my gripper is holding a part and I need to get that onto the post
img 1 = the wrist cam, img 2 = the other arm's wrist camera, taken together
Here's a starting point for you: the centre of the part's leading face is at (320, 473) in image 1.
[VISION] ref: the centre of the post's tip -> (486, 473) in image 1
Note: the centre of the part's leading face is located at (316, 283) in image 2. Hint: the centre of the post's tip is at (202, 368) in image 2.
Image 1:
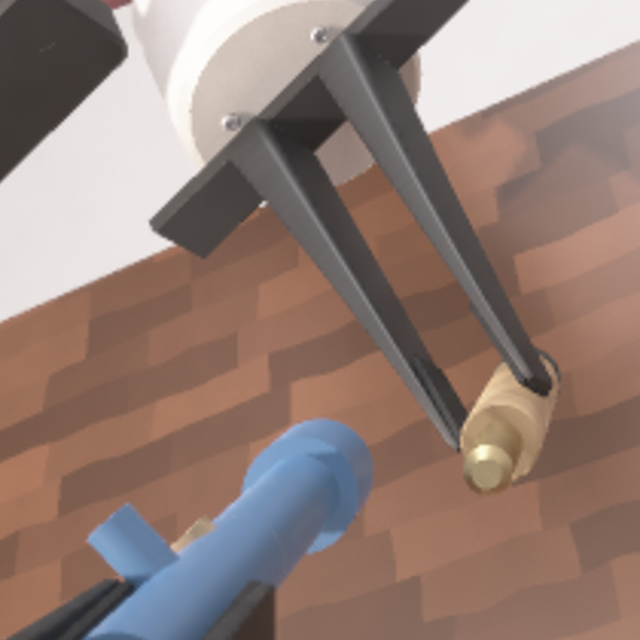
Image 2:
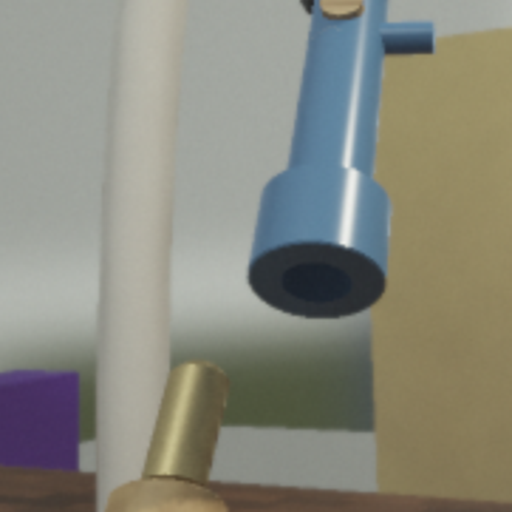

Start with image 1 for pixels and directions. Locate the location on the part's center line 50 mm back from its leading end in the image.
(222, 579)
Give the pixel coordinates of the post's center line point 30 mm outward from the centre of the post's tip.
(459, 535)
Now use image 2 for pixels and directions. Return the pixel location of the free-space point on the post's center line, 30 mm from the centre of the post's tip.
(241, 208)
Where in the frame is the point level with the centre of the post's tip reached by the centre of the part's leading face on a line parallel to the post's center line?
(315, 293)
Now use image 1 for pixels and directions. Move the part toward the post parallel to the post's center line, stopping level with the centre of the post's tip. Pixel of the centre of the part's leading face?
(323, 470)
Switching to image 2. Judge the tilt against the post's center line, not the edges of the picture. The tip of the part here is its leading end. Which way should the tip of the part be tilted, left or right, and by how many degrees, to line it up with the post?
Left, 2 degrees
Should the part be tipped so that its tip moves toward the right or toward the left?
Its tip should move toward the left.
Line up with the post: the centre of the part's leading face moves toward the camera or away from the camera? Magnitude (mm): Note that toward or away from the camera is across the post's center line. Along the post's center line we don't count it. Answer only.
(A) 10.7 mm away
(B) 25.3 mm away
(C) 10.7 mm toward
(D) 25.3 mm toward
B
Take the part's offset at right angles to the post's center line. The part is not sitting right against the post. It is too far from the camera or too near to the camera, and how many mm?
Too near to the camera, by 25.3 mm.
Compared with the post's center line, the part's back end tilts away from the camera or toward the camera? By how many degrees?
Away, 1 degree
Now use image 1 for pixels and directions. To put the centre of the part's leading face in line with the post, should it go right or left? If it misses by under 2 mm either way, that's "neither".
Right
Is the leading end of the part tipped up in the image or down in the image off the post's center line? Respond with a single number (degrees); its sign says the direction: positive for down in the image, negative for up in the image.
2
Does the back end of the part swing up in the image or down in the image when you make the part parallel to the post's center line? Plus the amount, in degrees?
Down, 2 degrees
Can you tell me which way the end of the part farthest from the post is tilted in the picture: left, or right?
Right
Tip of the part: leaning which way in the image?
Left
